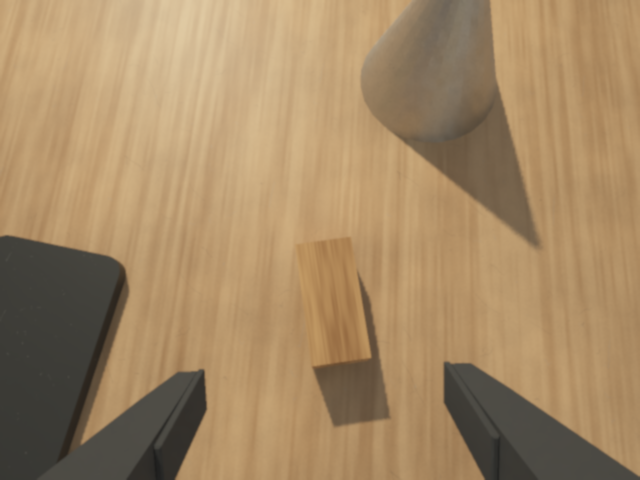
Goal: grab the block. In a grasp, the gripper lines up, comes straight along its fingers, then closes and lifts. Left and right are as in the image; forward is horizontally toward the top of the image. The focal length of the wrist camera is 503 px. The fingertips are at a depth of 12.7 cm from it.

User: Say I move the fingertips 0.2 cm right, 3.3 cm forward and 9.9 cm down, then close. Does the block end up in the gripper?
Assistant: No.

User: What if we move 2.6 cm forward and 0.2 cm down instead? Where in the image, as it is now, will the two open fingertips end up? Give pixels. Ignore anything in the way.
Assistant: (214, 290) and (434, 283)

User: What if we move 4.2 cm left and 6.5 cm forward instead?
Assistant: (77, 157) and (284, 151)

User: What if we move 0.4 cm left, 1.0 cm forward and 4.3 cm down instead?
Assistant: (225, 357) and (401, 351)

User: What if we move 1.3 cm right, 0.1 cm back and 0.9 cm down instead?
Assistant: (260, 392) and (483, 385)

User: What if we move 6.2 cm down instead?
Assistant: (244, 389) and (405, 384)

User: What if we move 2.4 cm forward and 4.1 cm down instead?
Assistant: (237, 317) and (411, 312)

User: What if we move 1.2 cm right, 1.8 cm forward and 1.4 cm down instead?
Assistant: (260, 323) and (468, 317)

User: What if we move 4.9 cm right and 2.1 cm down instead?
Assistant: (390, 389) and (595, 383)
